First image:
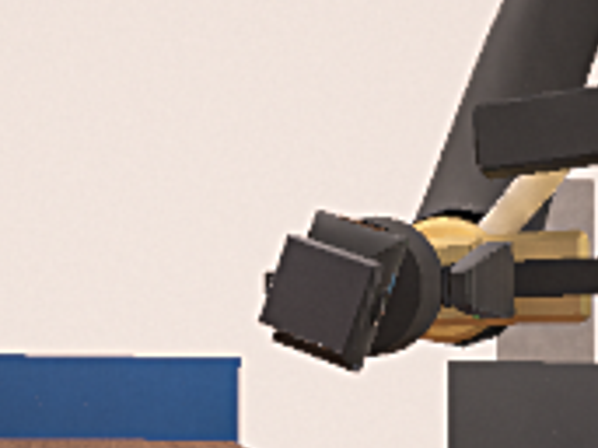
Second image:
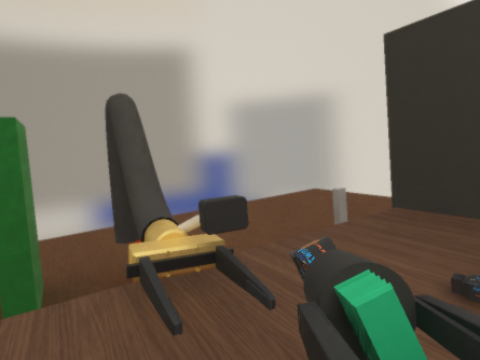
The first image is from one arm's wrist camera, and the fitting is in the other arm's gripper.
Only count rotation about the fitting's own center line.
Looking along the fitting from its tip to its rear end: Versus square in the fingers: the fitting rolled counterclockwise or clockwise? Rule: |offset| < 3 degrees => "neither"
Clockwise
